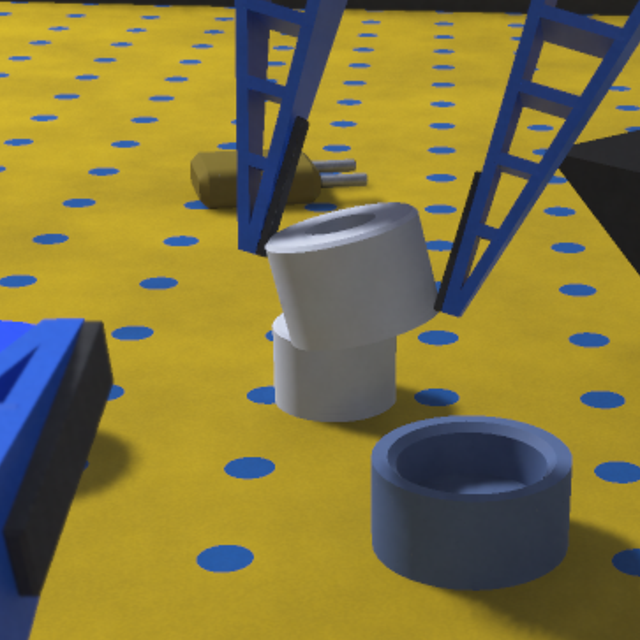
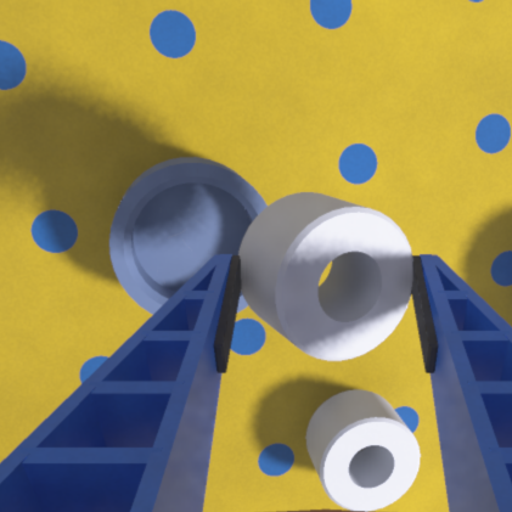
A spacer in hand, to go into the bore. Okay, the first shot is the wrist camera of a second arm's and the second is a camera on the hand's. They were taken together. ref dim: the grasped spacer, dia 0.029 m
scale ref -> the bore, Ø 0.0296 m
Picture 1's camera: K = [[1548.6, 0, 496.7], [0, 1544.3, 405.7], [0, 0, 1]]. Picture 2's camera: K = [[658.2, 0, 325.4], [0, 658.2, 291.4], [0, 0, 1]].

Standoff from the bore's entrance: 26.0 mm
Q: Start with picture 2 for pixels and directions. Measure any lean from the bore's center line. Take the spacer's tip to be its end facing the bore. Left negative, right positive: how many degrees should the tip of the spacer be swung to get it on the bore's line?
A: 14°
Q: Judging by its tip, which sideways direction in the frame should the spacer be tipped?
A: Right
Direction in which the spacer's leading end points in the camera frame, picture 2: [-0.46, -0.27, 0.84]
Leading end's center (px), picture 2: (303, 262)
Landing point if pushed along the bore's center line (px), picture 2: (282, 238)
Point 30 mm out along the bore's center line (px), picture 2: (203, 276)
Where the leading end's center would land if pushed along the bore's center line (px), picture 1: (367, 448)
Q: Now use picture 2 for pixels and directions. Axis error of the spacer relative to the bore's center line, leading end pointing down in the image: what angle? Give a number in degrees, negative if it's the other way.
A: -2
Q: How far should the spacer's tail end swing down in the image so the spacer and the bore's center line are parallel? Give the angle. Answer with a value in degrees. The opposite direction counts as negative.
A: -2
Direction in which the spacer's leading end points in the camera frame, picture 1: [0.21, 0.92, 0.32]
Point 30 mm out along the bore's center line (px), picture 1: (475, 310)
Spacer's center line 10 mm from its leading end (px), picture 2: (326, 274)
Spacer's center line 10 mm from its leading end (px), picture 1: (353, 273)
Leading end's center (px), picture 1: (366, 323)
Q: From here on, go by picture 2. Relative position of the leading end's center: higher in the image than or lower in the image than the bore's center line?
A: Higher
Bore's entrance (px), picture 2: (196, 246)
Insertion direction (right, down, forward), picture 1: [-0.03, 0.92, 0.40]
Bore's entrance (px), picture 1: (472, 456)
